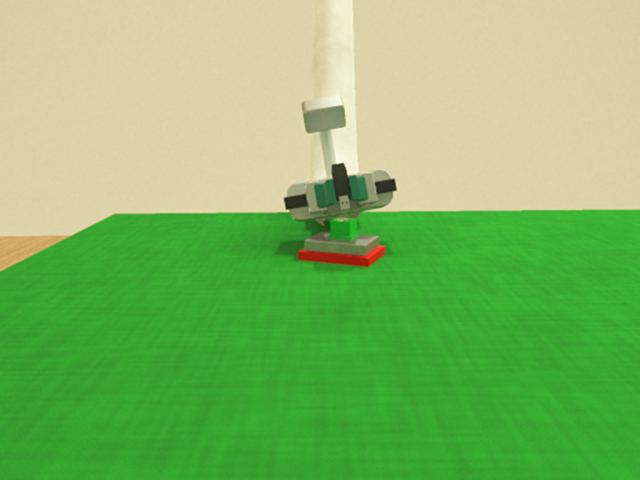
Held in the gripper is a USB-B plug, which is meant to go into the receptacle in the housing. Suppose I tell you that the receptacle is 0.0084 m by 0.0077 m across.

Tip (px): [345, 209]
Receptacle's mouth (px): [343, 219]
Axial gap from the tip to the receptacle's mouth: 10 mm
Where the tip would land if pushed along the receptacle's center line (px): [345, 220]
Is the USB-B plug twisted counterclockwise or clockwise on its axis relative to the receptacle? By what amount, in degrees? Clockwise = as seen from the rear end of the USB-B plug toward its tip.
Can't tell exactly from this view: somewhere between 25° clockwise and 27° counterclockwise. A closer look or another angle would help.
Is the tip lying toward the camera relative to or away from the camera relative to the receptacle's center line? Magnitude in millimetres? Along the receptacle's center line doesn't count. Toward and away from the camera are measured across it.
Can't tell exactly from this view: somewhere between 13 mm toward and 8 mm away. I'd look again from closer, or from another side.
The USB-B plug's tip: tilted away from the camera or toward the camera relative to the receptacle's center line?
Toward
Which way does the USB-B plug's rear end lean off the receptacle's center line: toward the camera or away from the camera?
Away
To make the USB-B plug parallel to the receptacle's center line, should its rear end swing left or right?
Right
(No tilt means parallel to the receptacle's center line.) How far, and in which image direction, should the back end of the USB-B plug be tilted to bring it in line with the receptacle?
10° to the right
